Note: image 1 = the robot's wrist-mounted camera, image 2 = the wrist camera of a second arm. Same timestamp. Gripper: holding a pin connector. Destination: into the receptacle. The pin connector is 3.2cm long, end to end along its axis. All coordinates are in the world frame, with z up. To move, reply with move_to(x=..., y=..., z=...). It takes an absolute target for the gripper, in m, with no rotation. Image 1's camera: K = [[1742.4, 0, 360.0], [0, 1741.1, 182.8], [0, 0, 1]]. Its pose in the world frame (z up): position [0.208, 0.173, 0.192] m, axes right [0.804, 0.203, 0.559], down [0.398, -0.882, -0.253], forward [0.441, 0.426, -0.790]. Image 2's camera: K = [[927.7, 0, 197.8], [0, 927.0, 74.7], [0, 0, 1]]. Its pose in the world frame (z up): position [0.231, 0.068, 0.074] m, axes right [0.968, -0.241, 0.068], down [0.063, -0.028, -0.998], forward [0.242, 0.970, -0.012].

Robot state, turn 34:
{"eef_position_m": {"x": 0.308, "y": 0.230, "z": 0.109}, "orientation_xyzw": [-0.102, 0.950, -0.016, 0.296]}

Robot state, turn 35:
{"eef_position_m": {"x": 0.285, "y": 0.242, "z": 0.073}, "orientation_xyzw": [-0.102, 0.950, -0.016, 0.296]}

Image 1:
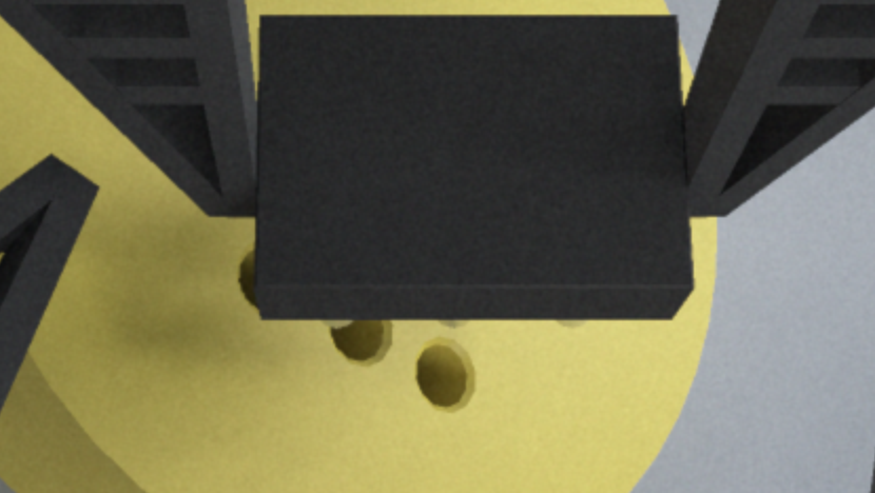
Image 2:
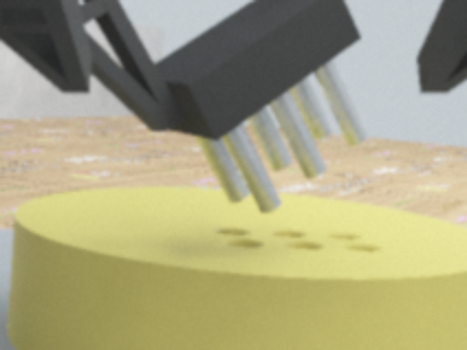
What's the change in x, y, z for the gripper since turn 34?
{"x": -0.023, "y": 0.012, "z": -0.036}
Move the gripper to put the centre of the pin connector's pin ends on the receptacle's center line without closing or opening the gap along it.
move_to(x=0.285, y=0.242, z=0.073)
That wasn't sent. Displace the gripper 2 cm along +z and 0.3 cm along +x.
move_to(x=0.288, y=0.242, z=0.093)
